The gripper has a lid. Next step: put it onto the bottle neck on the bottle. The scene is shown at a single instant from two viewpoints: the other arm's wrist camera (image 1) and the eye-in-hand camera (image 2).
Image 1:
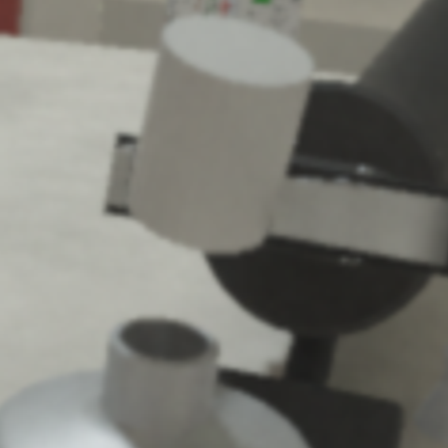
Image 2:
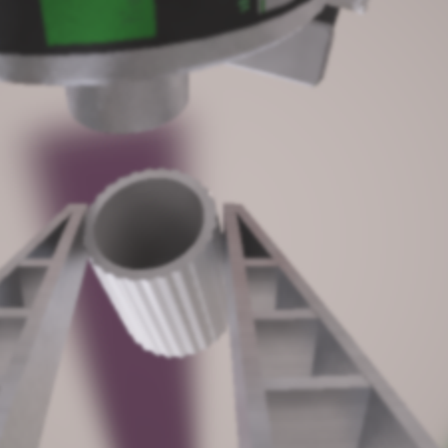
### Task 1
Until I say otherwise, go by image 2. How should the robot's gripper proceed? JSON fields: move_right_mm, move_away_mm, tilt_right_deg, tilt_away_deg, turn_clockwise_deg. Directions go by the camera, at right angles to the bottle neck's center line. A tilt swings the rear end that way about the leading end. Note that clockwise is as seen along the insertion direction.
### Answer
{"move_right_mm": -1.2, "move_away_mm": 4.8, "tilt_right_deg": -9, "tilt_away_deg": -8, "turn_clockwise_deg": 0}
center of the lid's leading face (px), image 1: (197, 211)
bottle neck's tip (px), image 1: (164, 339)
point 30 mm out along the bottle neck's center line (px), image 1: (185, 175)
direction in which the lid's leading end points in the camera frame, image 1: [-0.16, 0.82, 0.55]
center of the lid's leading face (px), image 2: (148, 221)
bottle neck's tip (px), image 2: (128, 99)
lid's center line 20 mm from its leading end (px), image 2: (170, 279)
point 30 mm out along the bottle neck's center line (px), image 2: (142, 233)
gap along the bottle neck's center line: 22.6 mm
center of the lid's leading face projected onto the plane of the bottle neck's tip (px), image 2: (137, 115)
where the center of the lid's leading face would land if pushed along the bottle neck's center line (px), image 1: (181, 332)

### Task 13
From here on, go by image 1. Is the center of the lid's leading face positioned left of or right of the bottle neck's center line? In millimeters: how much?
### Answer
2.7 mm right

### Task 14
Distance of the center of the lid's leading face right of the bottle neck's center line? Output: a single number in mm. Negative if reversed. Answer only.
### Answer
2.7

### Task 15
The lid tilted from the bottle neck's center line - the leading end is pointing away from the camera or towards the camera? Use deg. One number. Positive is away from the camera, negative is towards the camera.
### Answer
11

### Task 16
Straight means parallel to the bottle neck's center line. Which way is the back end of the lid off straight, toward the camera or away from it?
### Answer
Toward the camera, by 11°.
